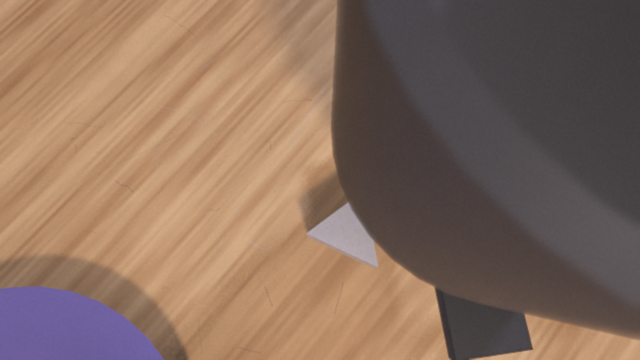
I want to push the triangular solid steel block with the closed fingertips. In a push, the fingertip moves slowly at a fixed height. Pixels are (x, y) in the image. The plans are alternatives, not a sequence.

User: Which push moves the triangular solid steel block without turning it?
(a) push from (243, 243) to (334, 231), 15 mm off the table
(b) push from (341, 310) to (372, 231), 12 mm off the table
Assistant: (a)

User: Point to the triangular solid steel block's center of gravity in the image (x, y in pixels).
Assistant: (348, 232)
